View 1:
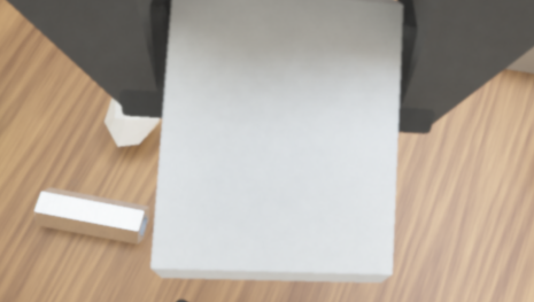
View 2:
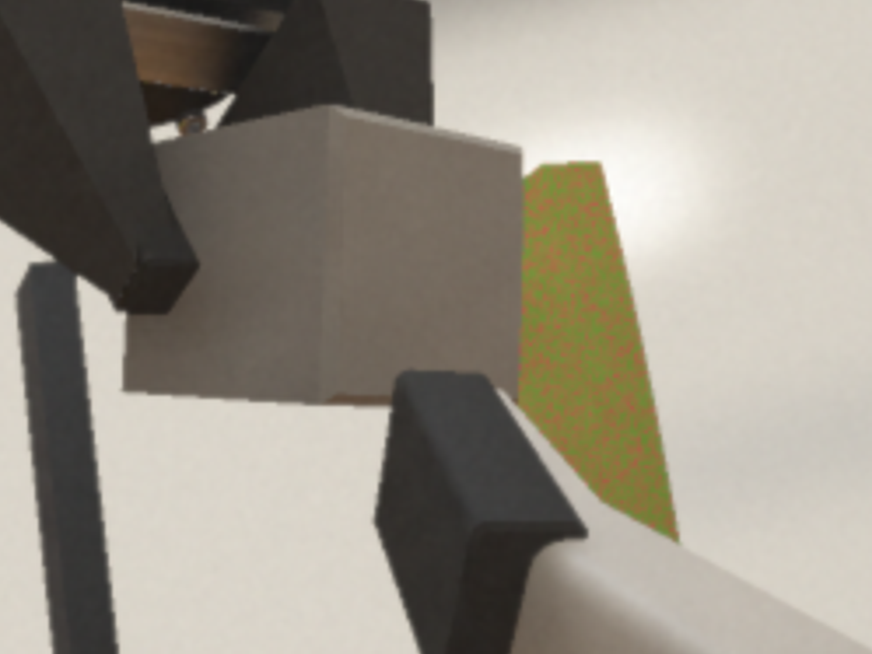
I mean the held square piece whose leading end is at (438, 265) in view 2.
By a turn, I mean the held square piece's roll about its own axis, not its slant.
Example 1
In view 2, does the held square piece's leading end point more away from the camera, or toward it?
toward

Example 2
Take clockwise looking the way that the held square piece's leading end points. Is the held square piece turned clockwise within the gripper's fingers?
no

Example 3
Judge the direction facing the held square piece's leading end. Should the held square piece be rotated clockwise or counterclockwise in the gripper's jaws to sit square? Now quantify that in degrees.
counterclockwise, 2 degrees
